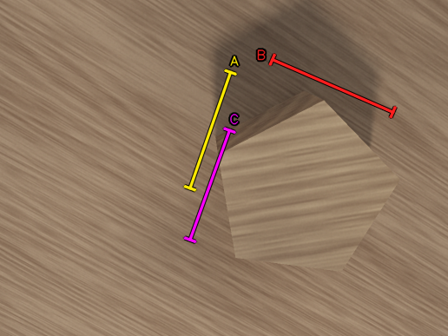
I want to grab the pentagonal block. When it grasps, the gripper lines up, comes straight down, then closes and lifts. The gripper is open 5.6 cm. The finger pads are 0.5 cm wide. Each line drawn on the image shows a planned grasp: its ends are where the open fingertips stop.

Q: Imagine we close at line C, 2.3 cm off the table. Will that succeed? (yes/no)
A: no
